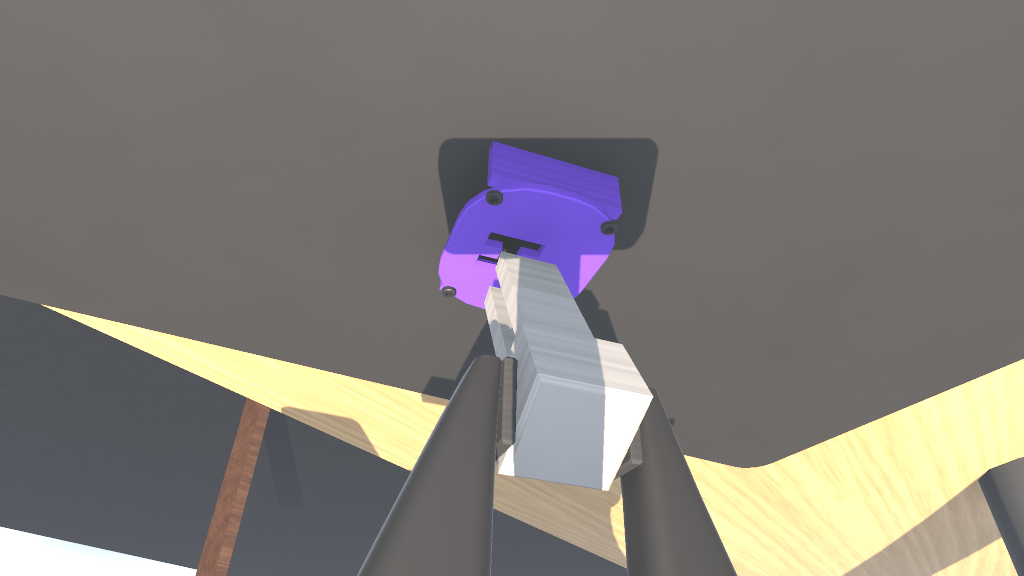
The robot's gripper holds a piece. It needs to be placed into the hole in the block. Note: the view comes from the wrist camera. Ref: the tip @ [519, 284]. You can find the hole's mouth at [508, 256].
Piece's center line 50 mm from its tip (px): [563, 403]
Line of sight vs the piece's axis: 26 degrees
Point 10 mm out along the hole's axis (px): [508, 287]
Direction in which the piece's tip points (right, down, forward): [-0.14, -0.42, 0.90]
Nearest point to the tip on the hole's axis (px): [508, 286]
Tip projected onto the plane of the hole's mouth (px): [520, 253]
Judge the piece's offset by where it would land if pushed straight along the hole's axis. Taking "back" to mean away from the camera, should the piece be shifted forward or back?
back
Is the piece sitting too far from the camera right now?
No
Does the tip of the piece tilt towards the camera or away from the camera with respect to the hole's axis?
Away
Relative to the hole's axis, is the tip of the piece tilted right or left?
Left
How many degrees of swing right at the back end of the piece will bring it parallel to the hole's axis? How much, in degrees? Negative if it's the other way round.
-9
